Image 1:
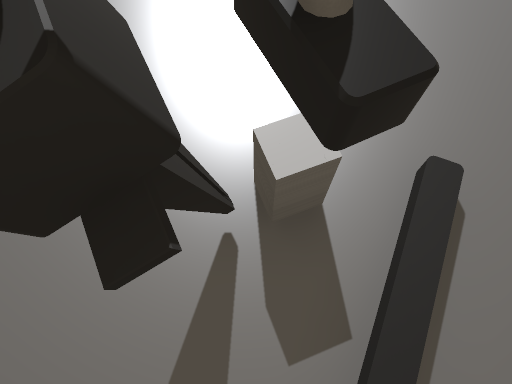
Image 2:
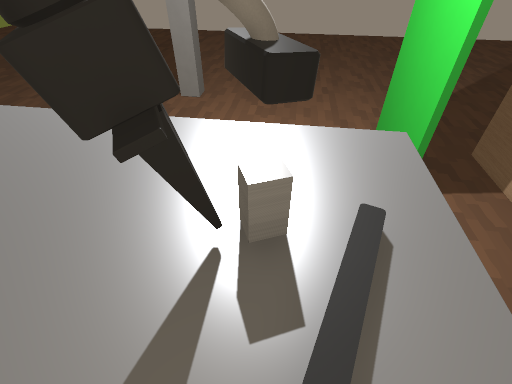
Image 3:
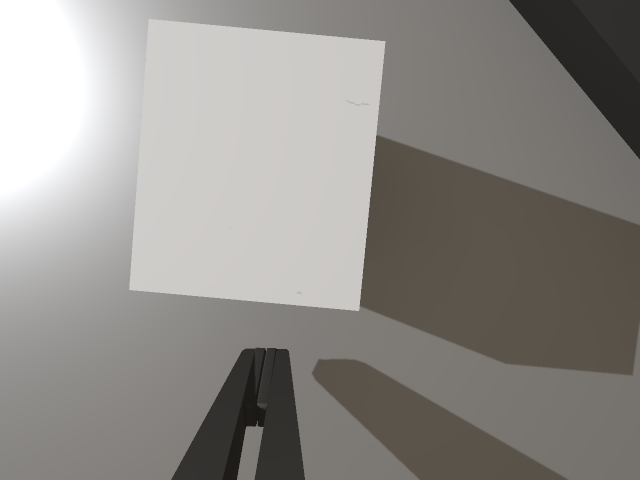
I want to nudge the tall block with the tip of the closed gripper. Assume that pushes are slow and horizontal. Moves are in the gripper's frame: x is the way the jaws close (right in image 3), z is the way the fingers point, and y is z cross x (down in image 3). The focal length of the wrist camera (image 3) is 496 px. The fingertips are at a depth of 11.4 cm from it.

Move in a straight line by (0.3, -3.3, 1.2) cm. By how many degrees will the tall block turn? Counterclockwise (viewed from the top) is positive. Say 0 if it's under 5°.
0
